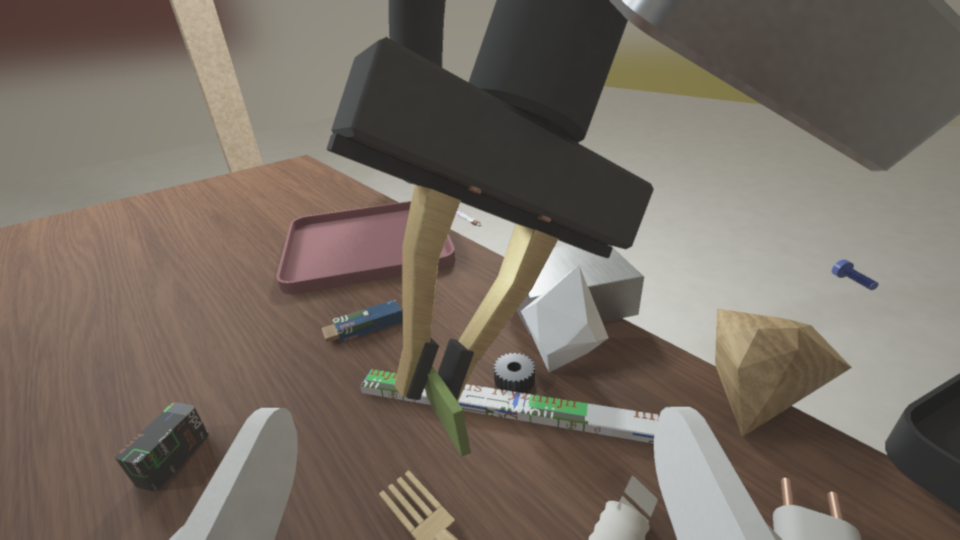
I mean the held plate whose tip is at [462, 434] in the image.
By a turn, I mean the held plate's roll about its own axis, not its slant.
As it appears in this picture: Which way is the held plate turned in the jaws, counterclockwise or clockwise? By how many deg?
counterclockwise, 31°
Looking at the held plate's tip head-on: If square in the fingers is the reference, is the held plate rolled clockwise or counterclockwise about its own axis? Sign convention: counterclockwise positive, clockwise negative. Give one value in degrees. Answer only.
31
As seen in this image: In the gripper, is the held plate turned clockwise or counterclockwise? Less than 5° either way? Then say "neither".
counterclockwise
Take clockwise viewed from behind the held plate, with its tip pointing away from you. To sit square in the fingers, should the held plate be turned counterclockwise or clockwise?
counterclockwise
